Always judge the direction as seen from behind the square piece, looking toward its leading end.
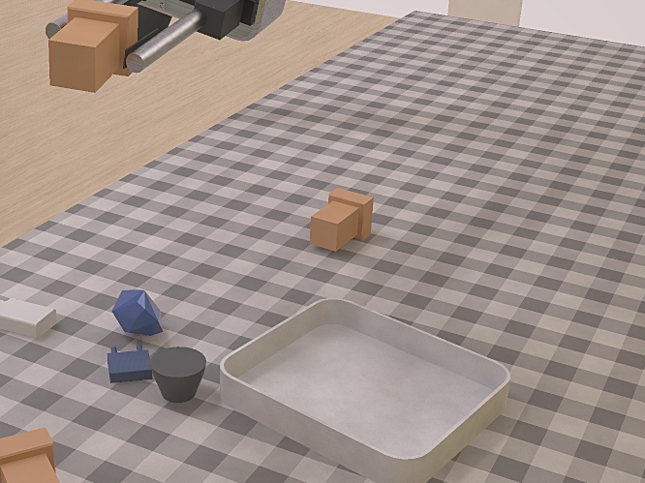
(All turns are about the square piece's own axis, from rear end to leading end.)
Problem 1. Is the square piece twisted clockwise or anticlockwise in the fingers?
clockwise
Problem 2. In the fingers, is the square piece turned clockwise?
yes
